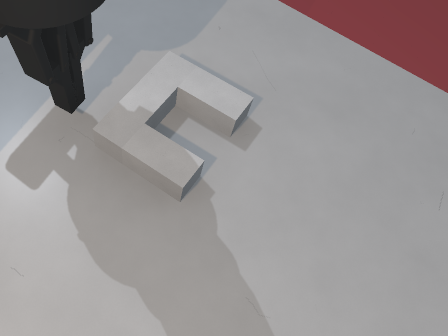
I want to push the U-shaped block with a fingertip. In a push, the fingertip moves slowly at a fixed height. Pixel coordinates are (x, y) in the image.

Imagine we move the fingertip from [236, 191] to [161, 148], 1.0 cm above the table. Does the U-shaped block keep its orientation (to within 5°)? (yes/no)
no
